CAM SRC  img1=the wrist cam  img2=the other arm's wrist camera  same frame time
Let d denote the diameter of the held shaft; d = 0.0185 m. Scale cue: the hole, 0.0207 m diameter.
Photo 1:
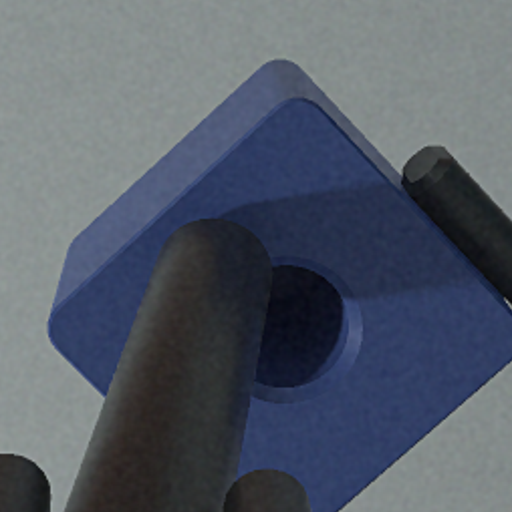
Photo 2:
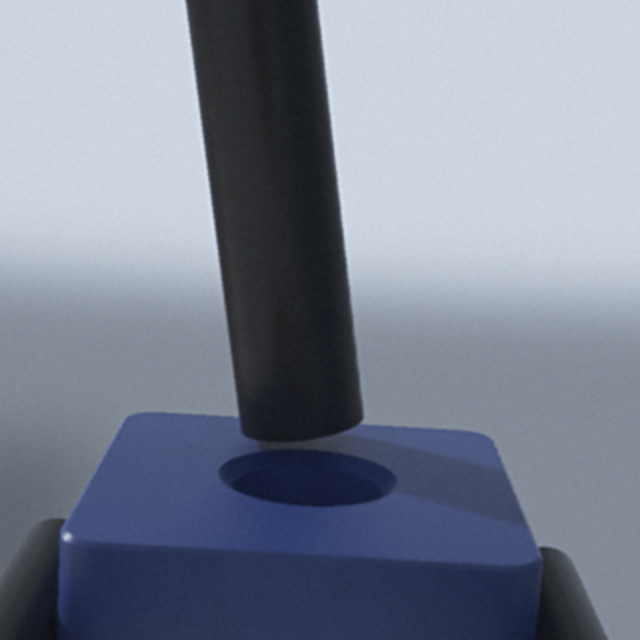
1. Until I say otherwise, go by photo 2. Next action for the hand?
Swing the held shaft's rear end 10° right, pivoting on its leading end. Move the held shaft 1.3 mm right and 15.5 mm closer to the camera. Then push it straight in.
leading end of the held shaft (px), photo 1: [214, 273]
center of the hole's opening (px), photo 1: [285, 330]
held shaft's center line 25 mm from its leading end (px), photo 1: [196, 337]
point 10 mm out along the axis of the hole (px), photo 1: [289, 349]
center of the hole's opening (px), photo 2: [308, 476]
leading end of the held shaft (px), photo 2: [302, 422]
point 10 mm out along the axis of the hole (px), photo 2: [312, 405]
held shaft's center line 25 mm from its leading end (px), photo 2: [282, 257]
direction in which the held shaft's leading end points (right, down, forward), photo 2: [0.11, 0.98, 0.19]
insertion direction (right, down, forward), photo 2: [-0.06, 0.98, 0.18]
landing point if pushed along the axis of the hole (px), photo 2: [301, 442]
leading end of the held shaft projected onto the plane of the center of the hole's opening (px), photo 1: [213, 268]
